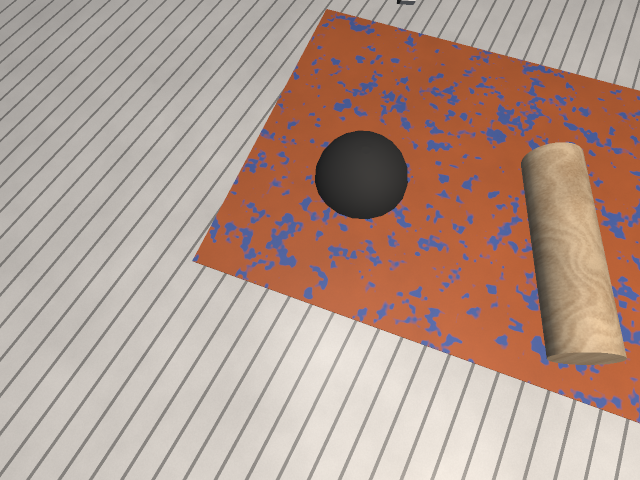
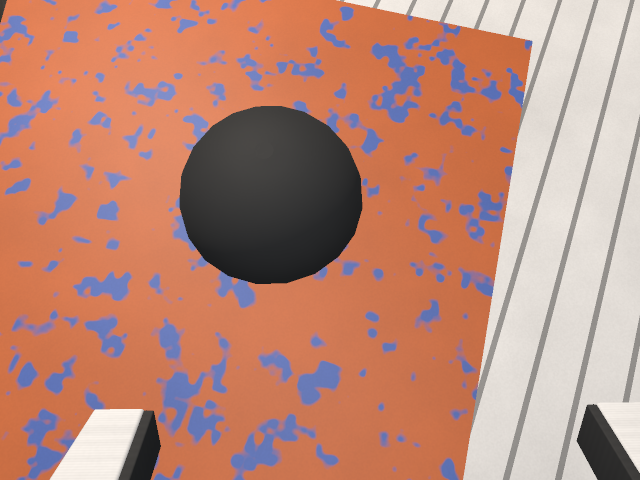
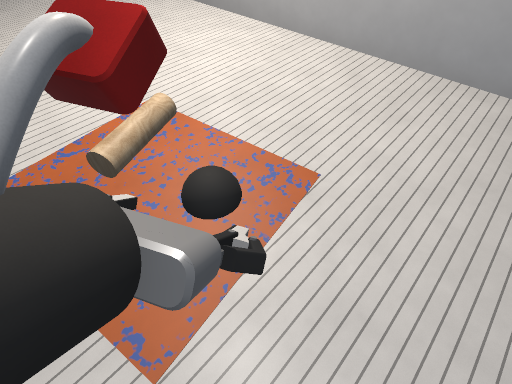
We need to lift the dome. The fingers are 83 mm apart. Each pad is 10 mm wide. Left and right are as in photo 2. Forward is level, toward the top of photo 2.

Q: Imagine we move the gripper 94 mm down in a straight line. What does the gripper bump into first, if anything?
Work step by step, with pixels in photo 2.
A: Path of the gripper's tip: (369, 424) to (347, 443)
Height above the table: 82 mm to -12 mm
After 79 mm, a finger hits the table at (191, 454).
Answer: The table
